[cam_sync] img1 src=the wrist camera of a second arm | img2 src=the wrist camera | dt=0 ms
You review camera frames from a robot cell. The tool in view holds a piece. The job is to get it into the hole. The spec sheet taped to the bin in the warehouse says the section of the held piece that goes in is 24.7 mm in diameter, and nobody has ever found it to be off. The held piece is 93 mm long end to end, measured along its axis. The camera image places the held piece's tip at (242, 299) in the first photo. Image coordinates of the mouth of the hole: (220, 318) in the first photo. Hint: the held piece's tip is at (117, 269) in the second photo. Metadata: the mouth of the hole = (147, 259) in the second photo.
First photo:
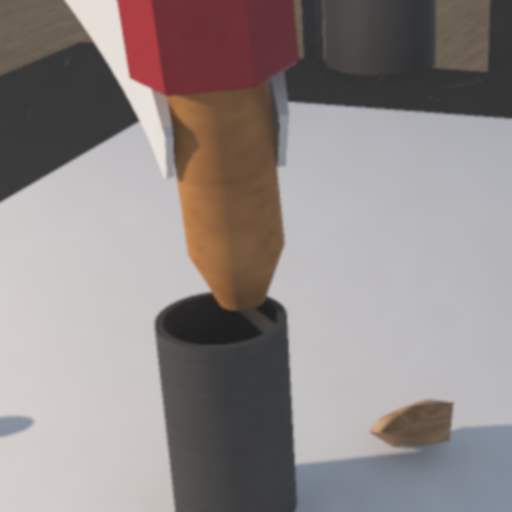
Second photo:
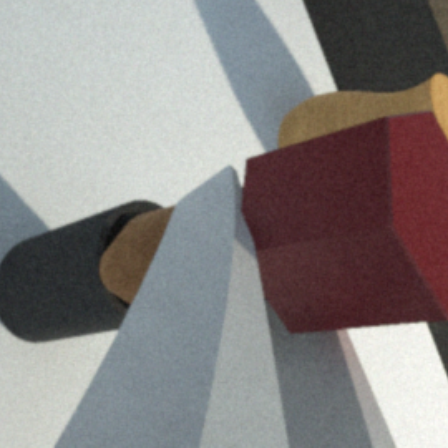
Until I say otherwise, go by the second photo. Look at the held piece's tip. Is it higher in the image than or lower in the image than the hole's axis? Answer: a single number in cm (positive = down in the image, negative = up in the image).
+0.05
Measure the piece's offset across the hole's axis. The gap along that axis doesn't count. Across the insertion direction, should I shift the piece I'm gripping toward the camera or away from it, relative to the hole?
I should shift it away from the camera.
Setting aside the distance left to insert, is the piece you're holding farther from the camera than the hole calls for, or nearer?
Nearer
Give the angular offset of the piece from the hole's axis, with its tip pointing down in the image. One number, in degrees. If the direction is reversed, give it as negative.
-2
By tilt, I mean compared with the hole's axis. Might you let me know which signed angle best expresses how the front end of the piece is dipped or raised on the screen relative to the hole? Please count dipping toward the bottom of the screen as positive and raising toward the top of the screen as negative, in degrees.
-2°
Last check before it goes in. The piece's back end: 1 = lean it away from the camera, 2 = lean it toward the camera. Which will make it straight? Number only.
2
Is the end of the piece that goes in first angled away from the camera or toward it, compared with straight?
toward
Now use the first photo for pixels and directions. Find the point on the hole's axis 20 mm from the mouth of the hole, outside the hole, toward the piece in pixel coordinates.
(214, 244)
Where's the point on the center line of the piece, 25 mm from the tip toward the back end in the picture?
(231, 208)
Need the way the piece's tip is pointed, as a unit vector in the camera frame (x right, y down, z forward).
[0.11, 0.86, 0.50]
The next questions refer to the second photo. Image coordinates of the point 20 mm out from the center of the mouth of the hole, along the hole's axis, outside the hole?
(195, 246)
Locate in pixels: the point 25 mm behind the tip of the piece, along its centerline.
(182, 256)
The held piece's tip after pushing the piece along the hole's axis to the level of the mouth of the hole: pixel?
(116, 269)
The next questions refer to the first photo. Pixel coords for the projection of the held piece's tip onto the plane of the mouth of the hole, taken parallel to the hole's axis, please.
(243, 301)
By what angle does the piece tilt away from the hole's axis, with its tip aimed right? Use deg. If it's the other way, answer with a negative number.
+3
